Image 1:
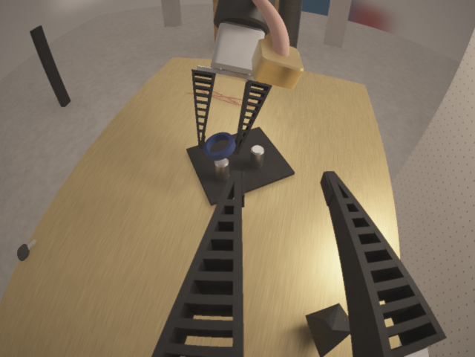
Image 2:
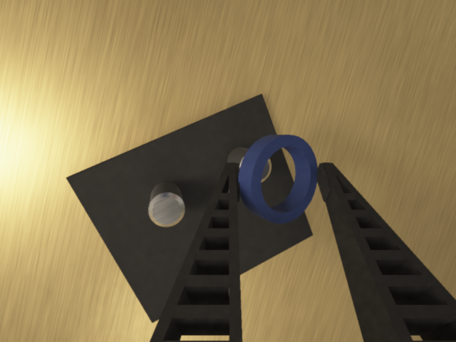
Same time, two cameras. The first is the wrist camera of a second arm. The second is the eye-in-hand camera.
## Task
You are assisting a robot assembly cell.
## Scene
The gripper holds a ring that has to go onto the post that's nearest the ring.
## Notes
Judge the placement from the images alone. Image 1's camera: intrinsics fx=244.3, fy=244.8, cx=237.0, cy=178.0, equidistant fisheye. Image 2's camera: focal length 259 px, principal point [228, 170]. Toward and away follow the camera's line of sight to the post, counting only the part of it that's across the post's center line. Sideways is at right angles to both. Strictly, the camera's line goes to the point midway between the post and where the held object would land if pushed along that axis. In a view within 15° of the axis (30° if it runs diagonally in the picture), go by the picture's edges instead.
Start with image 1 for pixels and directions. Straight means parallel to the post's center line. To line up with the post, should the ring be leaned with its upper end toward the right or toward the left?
Its upper end should be leaned toward the right.
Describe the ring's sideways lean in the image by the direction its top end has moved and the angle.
Left, 17°
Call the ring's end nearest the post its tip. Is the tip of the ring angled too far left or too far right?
Too far right
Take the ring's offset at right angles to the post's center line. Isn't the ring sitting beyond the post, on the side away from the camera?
Yes
